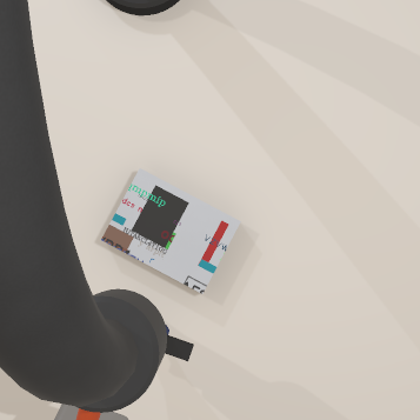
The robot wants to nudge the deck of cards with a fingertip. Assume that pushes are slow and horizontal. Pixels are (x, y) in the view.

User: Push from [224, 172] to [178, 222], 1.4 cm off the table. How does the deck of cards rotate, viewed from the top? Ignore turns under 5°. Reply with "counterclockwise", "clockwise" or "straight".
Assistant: straight
